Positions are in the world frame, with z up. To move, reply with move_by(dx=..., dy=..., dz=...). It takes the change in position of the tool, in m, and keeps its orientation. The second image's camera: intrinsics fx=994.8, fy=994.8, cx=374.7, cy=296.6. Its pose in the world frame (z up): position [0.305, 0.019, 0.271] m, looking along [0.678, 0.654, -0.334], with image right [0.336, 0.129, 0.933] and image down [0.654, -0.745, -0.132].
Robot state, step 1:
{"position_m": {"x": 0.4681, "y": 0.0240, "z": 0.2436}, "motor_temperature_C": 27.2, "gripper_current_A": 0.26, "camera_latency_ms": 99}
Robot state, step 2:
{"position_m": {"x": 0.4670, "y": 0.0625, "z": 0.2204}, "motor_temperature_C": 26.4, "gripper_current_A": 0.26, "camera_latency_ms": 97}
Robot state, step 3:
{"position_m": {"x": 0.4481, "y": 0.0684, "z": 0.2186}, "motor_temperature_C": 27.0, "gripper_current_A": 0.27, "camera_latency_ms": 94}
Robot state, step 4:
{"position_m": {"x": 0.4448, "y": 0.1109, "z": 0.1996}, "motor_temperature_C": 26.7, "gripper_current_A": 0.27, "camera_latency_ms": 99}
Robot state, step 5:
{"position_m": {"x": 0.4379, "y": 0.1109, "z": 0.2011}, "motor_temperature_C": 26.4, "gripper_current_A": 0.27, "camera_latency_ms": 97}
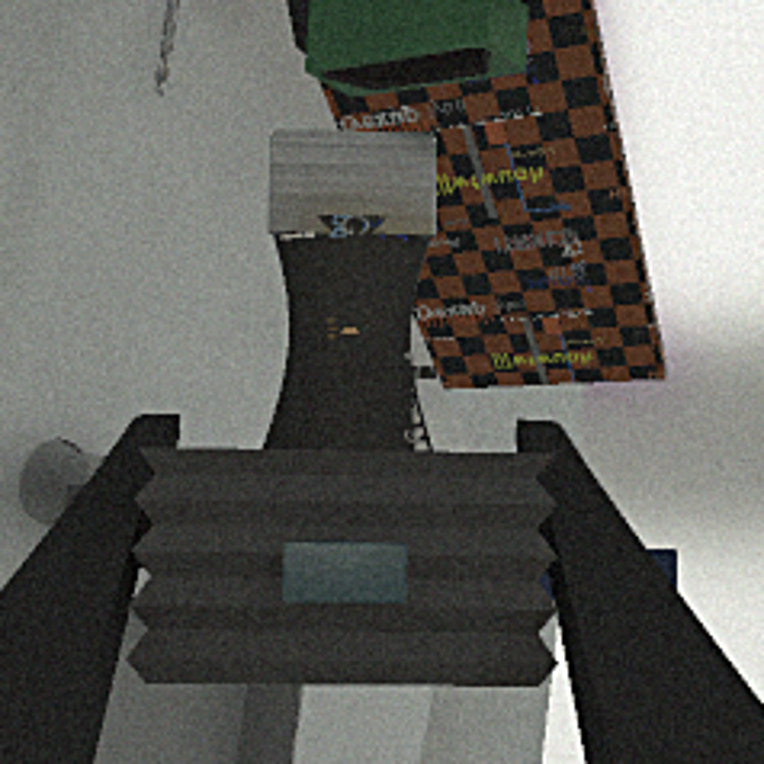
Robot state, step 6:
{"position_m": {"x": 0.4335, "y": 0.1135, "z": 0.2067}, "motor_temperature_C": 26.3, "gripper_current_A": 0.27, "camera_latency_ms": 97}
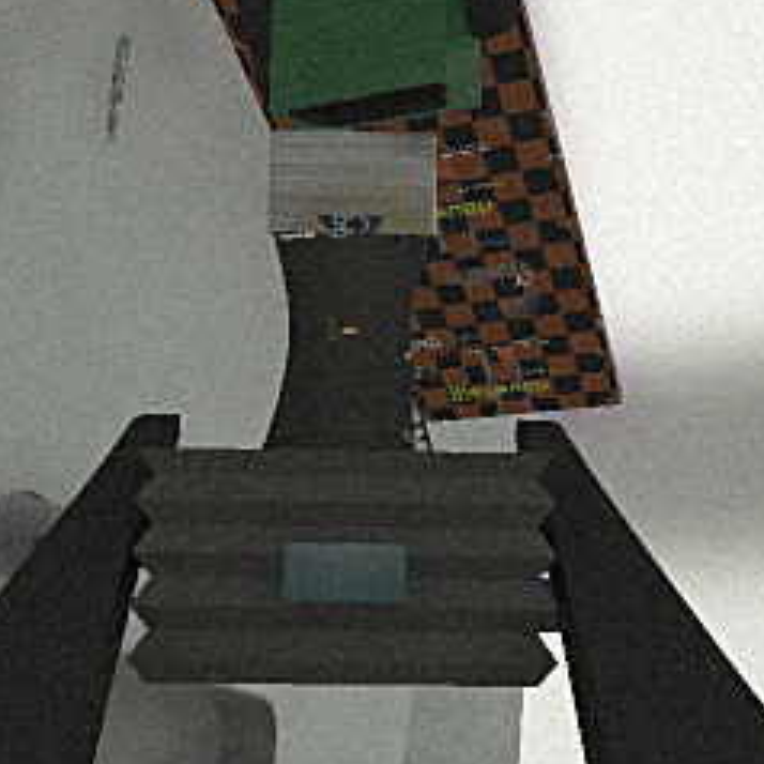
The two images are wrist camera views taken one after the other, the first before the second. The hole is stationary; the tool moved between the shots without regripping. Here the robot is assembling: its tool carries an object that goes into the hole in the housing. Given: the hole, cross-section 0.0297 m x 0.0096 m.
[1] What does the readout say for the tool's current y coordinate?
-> 0.1135 m
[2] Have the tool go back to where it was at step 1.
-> move_by(dx=0.0346, dy=-0.0895, dz=0.0369)
